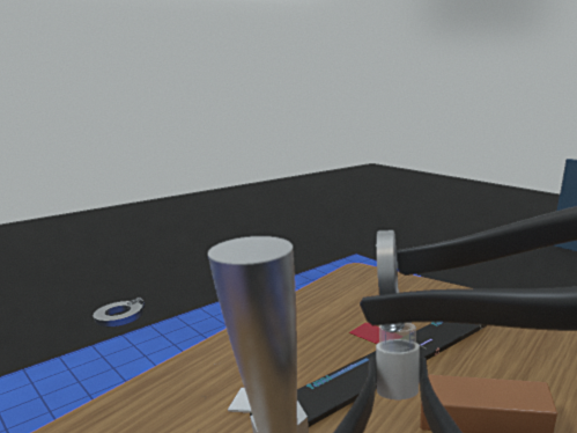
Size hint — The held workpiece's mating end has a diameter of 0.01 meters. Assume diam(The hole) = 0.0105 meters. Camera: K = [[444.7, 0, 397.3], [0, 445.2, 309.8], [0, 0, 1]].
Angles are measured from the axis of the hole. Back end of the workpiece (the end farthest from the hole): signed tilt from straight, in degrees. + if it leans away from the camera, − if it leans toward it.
-20°

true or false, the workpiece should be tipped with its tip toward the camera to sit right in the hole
true

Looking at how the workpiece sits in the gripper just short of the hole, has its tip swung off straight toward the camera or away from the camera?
Its tip has swung 20° away from the camera.

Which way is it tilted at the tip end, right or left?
right

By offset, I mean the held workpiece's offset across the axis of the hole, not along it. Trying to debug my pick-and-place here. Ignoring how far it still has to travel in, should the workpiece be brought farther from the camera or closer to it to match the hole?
Farther

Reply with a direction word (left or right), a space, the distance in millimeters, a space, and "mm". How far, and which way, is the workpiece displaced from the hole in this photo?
left 2 mm
